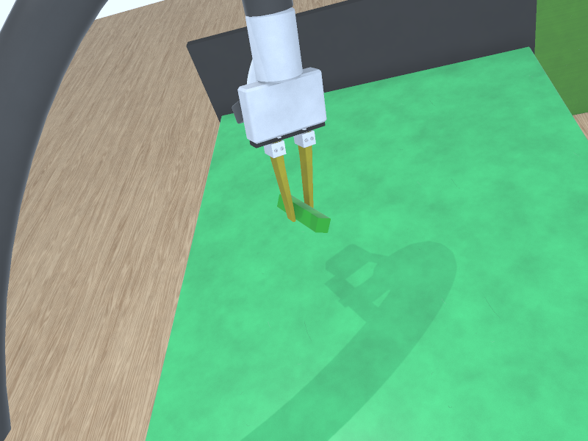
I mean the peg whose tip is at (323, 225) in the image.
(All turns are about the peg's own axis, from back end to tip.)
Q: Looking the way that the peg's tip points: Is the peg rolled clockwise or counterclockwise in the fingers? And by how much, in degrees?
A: counterclockwise, 23°
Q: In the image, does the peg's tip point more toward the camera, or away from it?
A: toward
